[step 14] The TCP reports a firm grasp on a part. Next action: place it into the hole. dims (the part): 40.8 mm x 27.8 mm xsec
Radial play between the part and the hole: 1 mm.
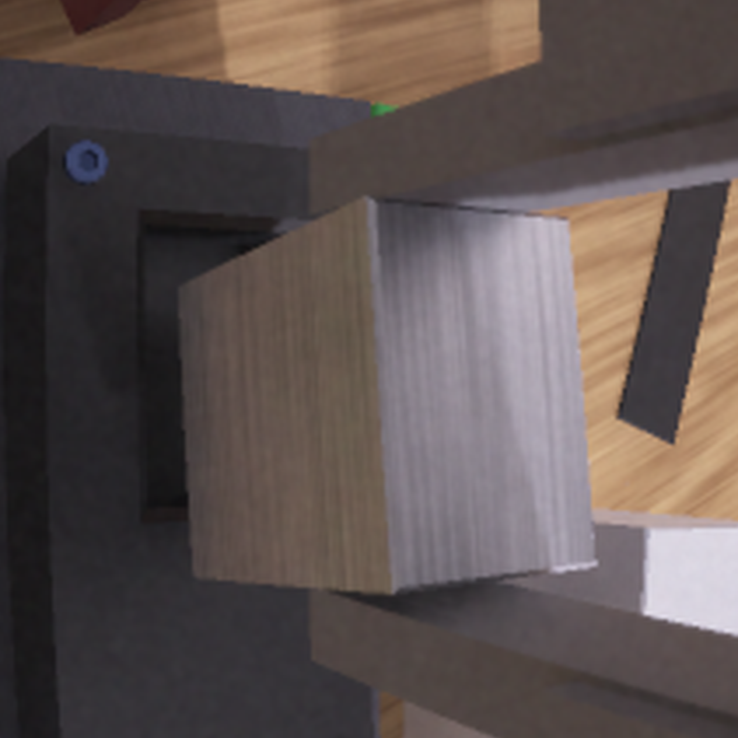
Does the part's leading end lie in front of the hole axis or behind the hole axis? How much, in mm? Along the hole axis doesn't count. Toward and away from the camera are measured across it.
in front, 1 mm

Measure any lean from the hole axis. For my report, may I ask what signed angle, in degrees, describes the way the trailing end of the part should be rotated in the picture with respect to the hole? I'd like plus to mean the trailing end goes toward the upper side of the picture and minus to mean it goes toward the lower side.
-5°

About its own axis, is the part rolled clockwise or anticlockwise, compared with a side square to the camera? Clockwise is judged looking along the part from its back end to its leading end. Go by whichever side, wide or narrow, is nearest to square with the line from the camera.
clockwise

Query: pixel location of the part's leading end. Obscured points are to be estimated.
(271, 429)

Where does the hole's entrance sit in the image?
(240, 365)

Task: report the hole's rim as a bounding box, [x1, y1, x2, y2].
[149, 222, 326, 509]

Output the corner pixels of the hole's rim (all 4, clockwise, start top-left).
(149, 222), (322, 233), (326, 499), (152, 509)

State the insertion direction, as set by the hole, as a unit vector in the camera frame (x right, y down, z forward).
[-0.55, 0.03, 0.83]

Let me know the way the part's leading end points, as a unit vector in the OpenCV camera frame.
[-0.55, 0.12, 0.83]

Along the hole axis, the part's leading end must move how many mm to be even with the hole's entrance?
12 mm

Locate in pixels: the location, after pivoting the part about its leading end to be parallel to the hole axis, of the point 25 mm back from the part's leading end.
(359, 431)

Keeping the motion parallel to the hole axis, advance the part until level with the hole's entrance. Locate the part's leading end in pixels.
(237, 428)
